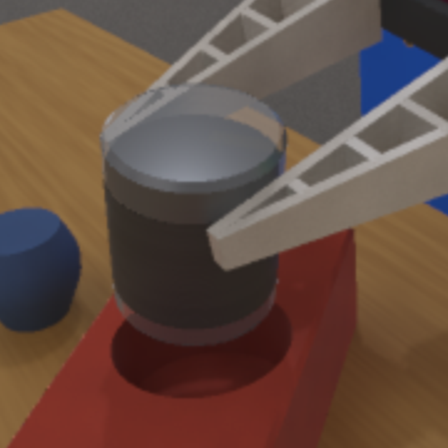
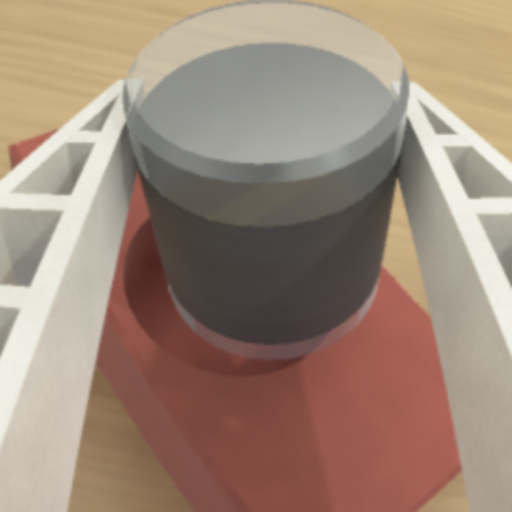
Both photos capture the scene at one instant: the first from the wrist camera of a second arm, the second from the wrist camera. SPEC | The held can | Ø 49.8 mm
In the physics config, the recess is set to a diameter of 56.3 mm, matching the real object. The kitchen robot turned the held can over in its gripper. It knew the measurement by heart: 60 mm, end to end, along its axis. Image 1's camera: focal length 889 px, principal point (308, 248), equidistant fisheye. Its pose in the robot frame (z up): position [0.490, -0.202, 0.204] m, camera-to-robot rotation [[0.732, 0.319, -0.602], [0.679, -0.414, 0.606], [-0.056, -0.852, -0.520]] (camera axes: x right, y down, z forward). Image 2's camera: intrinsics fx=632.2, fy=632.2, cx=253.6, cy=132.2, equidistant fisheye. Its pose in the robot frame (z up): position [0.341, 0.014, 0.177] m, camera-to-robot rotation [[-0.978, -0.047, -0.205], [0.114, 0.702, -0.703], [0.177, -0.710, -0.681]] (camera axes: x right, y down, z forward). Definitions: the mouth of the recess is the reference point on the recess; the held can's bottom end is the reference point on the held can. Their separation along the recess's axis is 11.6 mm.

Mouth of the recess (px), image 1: (200, 338)
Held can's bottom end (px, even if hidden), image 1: (195, 289)
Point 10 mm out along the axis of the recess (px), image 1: (196, 311)
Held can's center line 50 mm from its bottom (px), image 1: (193, 158)
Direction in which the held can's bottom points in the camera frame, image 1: [-0.08, 0.74, 0.67]
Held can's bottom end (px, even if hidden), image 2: (273, 270)
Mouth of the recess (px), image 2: (233, 275)
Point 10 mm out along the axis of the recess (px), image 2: (240, 253)
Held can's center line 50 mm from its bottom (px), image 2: (266, 110)
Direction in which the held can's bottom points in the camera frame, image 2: [0.05, 0.73, 0.68]
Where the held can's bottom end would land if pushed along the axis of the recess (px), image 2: (264, 295)
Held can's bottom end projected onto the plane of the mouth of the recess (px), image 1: (199, 320)
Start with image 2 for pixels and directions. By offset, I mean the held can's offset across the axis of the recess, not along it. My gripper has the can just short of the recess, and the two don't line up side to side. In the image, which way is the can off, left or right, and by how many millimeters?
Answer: Right, 9 mm
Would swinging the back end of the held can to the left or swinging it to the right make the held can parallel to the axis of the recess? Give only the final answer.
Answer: Right
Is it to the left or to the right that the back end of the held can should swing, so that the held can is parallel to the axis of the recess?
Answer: Right
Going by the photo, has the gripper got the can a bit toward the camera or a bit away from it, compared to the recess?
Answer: A bit toward the camera, 3 mm.
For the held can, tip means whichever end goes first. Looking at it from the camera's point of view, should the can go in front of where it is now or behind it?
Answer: behind
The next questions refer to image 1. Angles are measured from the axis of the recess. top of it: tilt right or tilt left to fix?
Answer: left
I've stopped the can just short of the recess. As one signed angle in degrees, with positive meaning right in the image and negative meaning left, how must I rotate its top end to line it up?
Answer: -5°
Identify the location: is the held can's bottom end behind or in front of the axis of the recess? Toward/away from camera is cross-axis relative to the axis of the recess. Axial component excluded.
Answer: Behind
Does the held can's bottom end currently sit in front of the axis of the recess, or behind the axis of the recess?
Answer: Behind
